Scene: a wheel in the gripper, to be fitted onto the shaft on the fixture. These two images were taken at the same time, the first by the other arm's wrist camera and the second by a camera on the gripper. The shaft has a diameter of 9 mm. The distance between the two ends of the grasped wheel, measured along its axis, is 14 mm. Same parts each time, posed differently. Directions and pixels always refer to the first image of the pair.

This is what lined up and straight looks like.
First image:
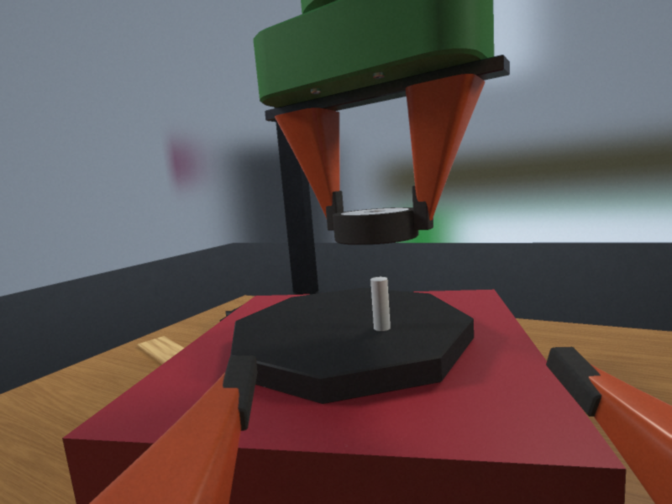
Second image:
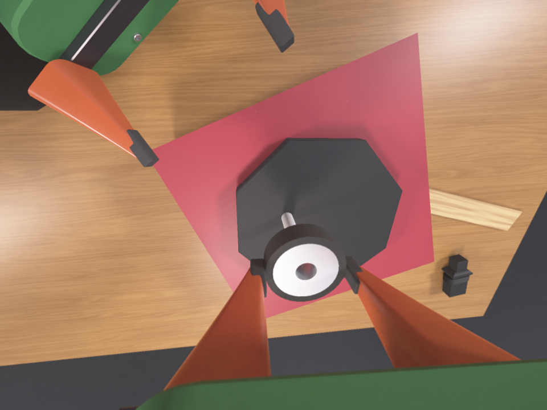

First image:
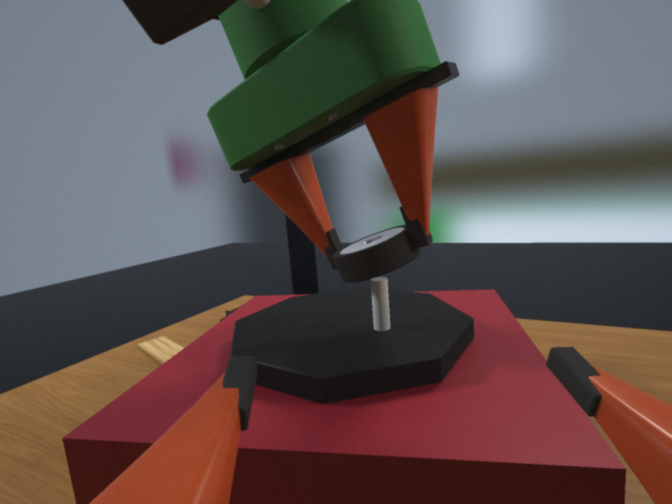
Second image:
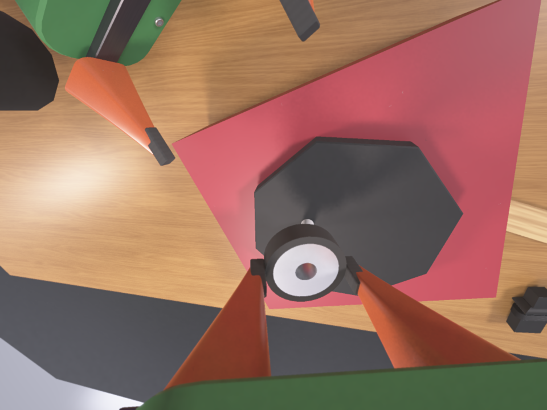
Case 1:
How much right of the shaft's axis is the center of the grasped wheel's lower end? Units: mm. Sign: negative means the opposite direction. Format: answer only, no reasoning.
2

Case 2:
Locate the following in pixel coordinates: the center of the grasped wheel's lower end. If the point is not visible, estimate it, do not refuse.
(381, 265)

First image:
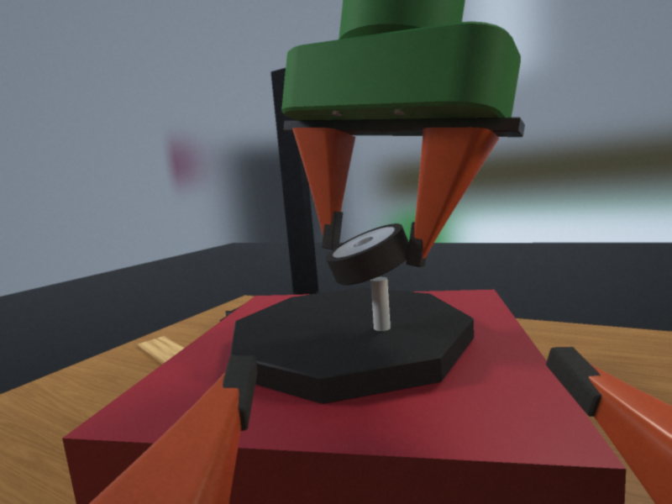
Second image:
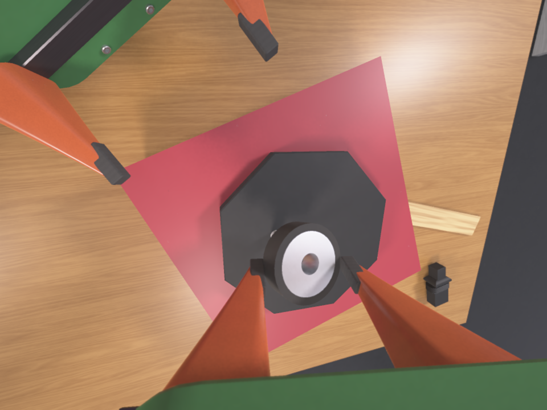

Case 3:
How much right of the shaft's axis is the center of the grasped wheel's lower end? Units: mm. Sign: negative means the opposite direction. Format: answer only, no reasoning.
-2

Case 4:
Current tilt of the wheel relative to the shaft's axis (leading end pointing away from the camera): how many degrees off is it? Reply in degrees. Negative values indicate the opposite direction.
6

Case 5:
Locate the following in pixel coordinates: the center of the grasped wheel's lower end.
(373, 265)

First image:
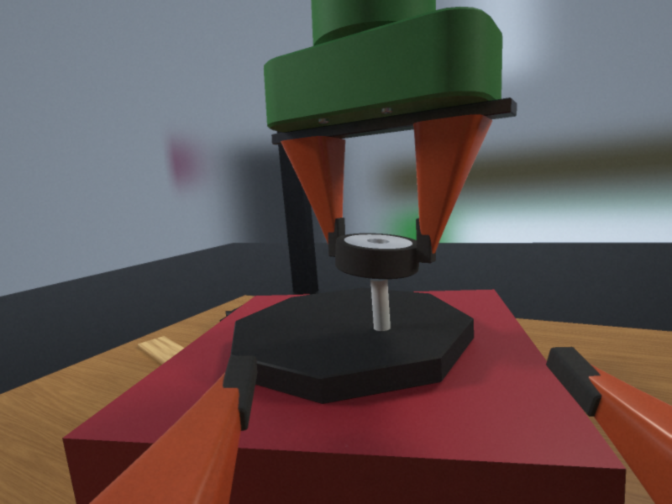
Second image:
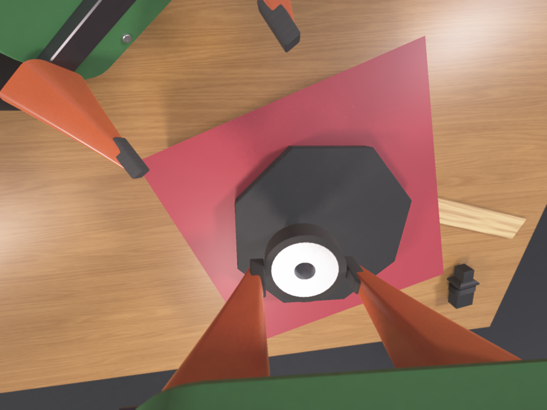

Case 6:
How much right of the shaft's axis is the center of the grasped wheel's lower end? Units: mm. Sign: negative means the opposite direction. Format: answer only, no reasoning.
-1

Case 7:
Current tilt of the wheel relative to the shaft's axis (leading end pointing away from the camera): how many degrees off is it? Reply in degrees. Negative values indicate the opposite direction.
3

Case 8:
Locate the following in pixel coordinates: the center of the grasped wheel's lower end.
(376, 267)

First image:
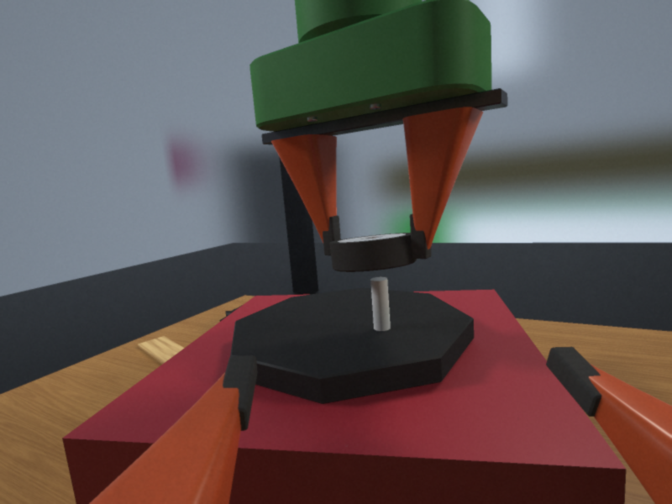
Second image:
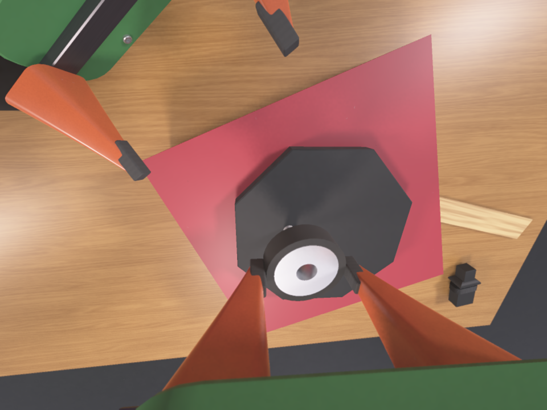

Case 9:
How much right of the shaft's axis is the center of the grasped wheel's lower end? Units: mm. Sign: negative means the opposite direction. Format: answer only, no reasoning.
-2

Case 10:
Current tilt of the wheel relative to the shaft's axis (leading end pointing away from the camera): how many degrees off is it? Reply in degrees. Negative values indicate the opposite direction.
-4

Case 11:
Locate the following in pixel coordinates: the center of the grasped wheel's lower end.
(374, 264)

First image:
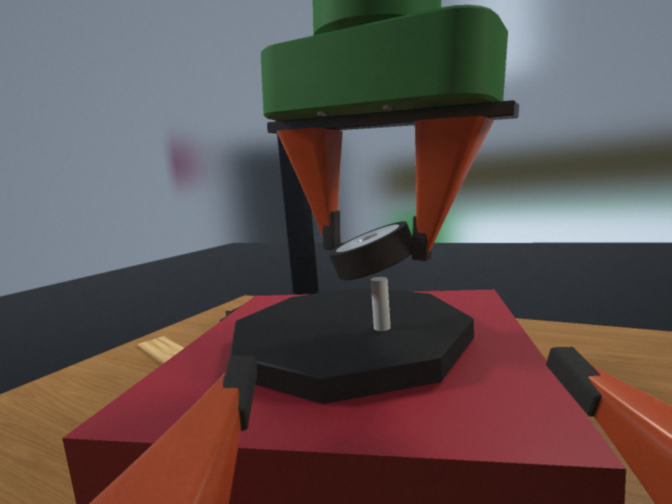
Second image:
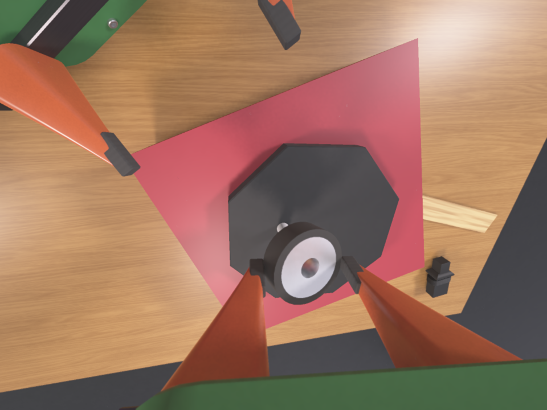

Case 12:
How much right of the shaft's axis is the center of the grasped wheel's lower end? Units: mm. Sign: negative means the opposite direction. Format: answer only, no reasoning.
0

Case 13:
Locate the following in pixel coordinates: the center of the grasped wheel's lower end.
(377, 262)
